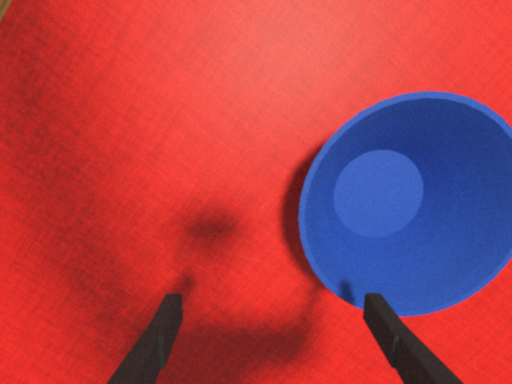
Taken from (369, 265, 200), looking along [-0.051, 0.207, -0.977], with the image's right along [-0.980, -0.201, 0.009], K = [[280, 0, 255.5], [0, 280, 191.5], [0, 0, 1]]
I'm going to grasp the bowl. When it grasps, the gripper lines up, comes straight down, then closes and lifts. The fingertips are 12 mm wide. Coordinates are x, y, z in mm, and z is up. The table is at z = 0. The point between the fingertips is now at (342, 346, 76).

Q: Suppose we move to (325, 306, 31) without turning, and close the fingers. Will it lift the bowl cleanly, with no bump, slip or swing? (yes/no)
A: no
